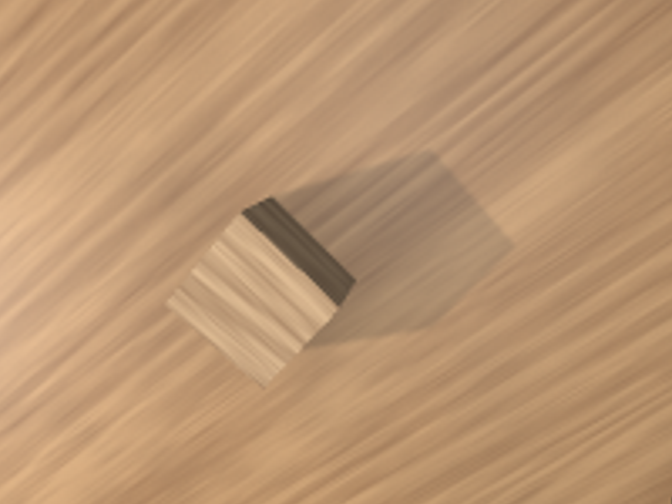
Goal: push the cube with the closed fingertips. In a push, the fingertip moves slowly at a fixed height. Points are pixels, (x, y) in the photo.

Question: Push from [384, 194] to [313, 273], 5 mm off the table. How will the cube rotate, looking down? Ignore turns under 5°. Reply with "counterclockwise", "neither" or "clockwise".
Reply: clockwise
